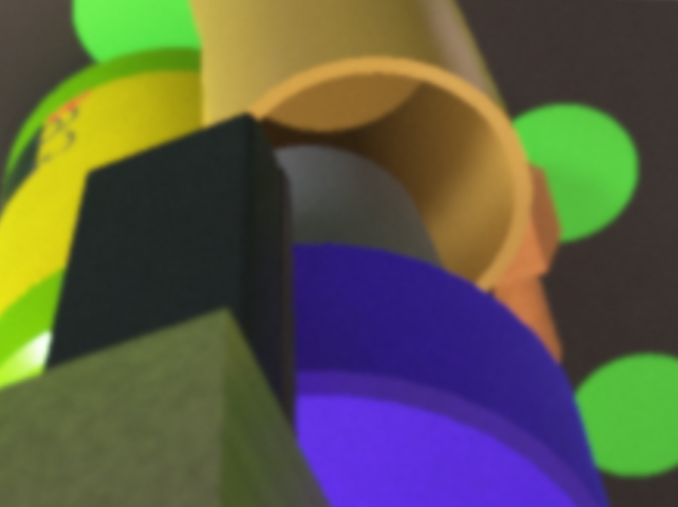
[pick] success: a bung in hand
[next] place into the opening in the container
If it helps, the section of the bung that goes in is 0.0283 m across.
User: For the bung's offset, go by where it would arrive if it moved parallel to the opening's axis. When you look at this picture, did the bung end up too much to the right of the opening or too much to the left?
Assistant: left

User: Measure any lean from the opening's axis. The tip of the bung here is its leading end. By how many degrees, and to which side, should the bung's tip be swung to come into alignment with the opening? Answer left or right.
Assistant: 4 degrees, left

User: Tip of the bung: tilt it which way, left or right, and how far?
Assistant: 4° to the left

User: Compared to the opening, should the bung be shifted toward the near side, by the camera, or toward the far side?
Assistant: Toward the far side, 1.5 mm.

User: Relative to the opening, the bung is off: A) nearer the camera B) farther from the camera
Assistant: A

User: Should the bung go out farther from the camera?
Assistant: Yes
